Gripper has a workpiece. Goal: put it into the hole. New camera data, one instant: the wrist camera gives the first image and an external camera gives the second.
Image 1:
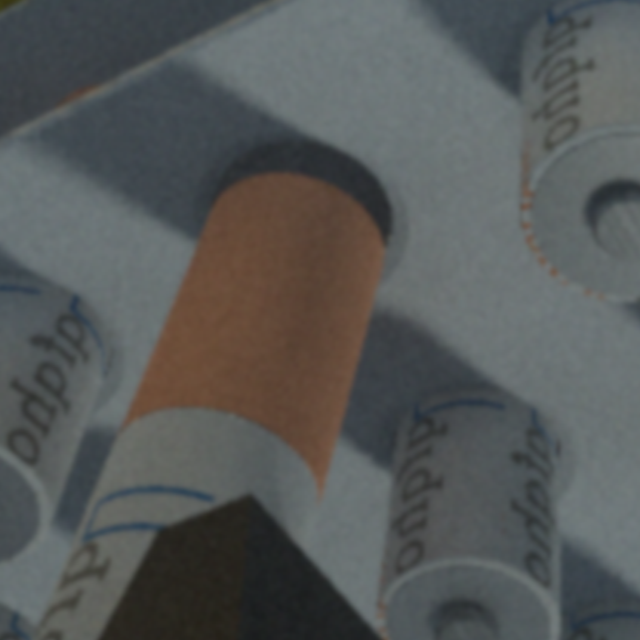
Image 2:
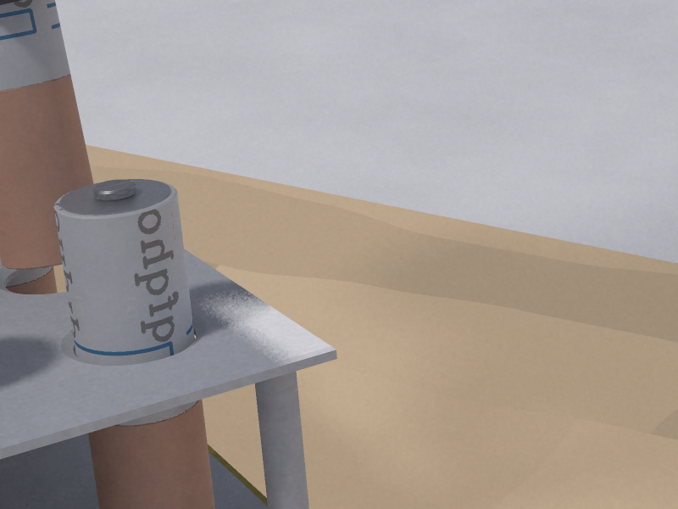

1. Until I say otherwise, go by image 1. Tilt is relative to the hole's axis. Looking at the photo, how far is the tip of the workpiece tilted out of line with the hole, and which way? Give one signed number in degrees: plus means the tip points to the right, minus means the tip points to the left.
4°

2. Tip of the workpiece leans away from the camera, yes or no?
No
